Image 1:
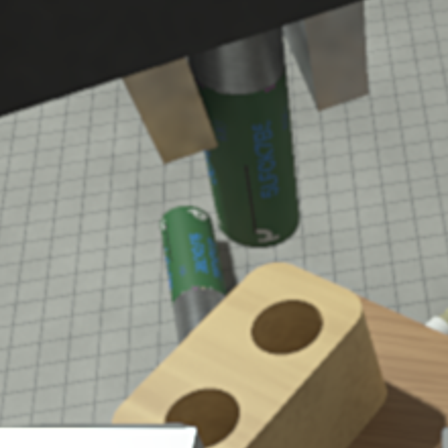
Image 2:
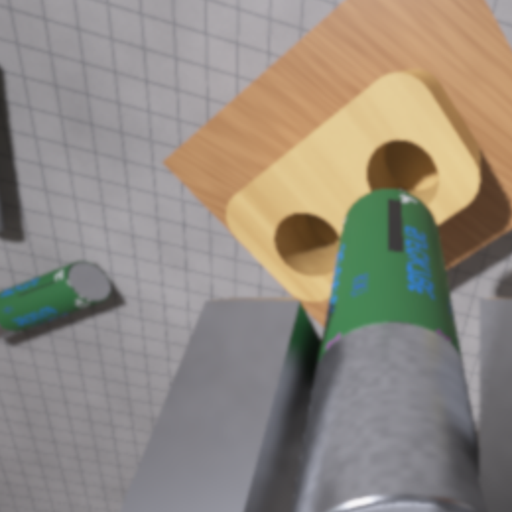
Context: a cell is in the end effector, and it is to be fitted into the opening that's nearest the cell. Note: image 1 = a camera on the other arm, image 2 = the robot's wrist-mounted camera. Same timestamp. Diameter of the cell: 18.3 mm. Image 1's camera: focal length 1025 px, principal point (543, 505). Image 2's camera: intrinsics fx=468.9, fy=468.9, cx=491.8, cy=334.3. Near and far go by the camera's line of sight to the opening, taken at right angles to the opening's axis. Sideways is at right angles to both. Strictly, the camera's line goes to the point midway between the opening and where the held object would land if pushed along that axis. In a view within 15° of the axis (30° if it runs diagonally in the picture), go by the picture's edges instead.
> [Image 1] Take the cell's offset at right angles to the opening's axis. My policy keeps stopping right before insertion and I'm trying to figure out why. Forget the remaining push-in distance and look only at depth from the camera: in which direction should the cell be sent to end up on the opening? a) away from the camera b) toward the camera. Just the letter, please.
a

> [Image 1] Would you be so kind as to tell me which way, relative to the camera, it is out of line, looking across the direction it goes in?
Toward the camera

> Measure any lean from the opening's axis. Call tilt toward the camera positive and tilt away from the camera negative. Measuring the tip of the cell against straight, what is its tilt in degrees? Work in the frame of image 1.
-7°

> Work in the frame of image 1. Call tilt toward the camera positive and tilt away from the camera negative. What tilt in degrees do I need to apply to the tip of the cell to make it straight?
+7°

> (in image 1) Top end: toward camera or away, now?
toward

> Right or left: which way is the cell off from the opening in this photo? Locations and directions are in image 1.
It's off to the right.

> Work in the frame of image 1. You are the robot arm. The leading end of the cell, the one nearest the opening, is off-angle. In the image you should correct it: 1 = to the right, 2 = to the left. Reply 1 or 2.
1
